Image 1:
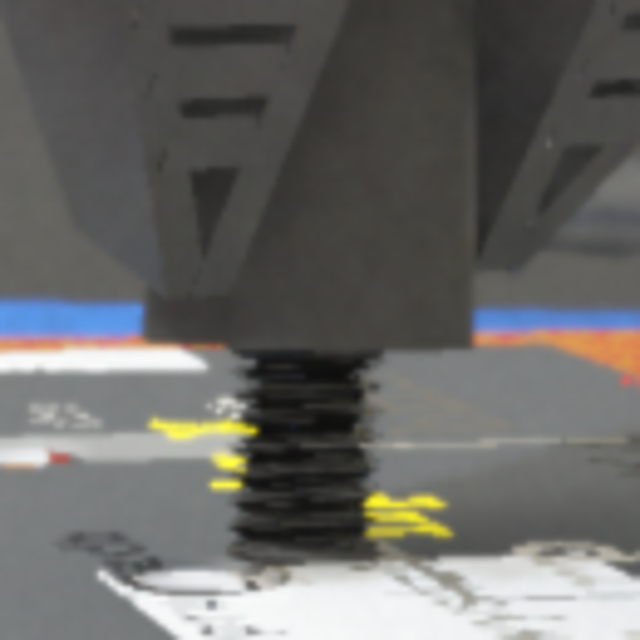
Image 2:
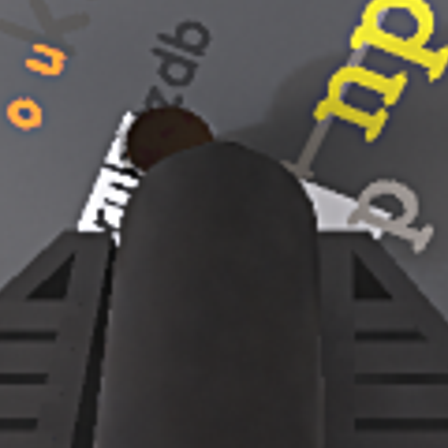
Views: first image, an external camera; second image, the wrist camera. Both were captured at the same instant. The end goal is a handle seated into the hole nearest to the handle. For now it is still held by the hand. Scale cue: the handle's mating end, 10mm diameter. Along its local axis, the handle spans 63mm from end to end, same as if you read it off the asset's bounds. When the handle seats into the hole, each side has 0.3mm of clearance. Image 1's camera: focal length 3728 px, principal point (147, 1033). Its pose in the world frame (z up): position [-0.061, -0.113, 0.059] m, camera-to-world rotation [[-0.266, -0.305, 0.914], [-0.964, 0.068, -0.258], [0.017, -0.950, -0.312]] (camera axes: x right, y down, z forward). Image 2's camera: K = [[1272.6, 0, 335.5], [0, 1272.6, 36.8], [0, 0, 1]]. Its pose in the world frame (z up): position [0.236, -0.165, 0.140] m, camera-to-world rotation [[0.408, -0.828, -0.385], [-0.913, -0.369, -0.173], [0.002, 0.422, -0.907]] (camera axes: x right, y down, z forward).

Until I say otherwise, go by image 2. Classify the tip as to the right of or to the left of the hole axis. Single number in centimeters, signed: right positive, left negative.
+0.65

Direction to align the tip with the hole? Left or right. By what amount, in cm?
left, 0.65 cm

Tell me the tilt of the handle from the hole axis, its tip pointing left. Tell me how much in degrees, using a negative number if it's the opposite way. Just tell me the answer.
+3

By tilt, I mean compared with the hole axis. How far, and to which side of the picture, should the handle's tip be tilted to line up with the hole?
3° to the right

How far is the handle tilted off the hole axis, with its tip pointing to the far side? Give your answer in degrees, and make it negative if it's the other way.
+5

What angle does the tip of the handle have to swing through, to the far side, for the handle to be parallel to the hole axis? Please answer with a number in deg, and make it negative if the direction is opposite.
-5

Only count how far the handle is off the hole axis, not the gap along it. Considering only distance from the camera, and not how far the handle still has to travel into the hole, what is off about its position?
It is too far from the camera

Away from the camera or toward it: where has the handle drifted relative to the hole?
Away from it
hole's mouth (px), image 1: (198, 576)
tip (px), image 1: (302, 557)
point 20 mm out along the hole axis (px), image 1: (205, 253)
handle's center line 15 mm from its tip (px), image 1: (308, 315)
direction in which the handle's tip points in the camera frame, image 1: [-0.02, 0.98, 0.22]
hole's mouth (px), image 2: (169, 149)
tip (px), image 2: (221, 177)
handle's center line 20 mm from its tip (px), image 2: (217, 267)
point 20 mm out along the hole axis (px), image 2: (145, 249)
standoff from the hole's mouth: 0.11 cm
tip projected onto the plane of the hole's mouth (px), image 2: (222, 172)
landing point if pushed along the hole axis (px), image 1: (301, 573)

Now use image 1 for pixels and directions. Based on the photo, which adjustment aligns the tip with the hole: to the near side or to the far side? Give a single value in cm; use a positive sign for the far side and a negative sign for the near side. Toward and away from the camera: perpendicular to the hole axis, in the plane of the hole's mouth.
-0.16
